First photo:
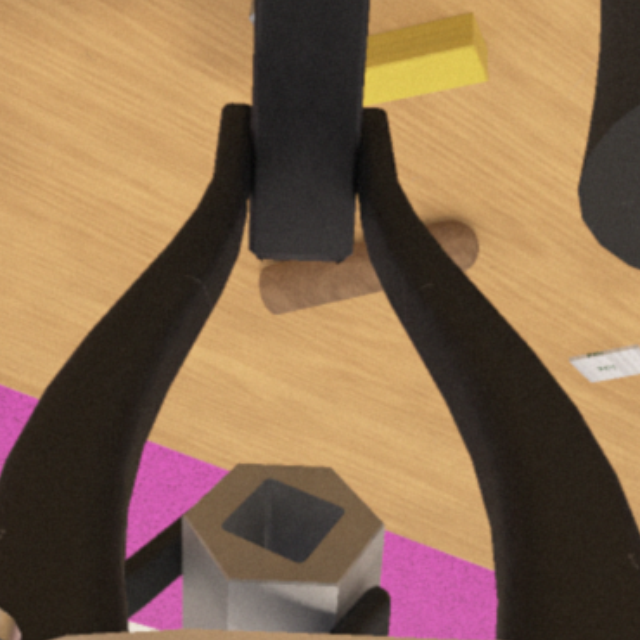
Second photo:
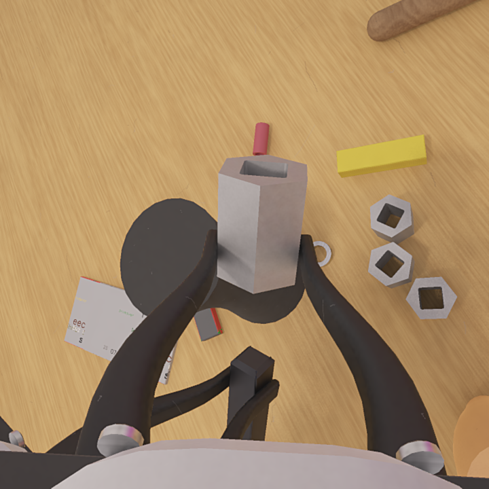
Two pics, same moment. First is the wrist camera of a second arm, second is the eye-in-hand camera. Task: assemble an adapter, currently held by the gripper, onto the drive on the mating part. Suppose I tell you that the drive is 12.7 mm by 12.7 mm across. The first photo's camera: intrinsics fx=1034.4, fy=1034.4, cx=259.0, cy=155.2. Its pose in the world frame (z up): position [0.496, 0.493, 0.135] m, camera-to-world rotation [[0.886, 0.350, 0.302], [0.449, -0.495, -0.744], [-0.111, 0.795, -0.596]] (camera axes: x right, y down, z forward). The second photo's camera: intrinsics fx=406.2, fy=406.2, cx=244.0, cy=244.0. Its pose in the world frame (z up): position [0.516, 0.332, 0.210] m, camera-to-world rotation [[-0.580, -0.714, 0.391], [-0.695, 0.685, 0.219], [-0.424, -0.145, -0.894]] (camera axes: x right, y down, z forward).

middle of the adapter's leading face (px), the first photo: x=283, y=518
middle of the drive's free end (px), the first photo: x=299, y=244
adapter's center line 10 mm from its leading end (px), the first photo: x=281, y=576
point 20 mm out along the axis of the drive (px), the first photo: x=293, y=378
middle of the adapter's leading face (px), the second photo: x=257, y=269
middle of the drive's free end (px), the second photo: x=253, y=357
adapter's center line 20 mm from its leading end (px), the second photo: x=261, y=213
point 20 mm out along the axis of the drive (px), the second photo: x=257, y=315
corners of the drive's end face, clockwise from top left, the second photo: x=233, y=358, x=250, y=344, x=272, y=356, x=256, y=372
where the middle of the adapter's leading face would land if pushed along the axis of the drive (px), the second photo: x=249, y=362
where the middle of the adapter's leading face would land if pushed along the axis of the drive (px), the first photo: x=295, y=255

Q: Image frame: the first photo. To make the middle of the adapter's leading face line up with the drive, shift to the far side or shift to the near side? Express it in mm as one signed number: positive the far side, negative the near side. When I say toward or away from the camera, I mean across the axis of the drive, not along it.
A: 3.0

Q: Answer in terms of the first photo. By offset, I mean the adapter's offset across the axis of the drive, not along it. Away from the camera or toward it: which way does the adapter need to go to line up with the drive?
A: away

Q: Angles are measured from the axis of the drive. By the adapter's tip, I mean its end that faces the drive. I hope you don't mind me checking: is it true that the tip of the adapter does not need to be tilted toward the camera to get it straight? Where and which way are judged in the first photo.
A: No

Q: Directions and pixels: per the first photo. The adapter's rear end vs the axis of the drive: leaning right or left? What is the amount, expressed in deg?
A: 0°

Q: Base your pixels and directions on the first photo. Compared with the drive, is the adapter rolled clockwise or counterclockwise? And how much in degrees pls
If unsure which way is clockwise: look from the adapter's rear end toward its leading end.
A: 30° counterclockwise

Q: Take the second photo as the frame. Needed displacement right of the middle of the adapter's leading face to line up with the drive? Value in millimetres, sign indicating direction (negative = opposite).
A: 1.3

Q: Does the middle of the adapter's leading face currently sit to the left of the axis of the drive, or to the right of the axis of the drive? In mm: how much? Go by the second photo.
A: 1.3 mm left
